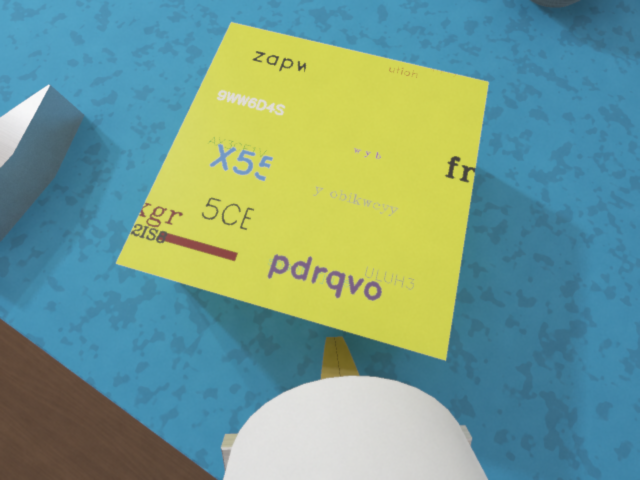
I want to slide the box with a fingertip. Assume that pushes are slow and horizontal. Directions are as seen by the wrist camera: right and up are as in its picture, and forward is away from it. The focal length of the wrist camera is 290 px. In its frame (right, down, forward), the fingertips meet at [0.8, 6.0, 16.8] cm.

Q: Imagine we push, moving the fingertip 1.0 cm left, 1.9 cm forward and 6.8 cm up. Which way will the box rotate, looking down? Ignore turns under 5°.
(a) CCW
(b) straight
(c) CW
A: b

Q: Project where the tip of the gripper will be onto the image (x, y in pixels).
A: [318, 226]

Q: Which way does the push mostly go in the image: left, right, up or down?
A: up
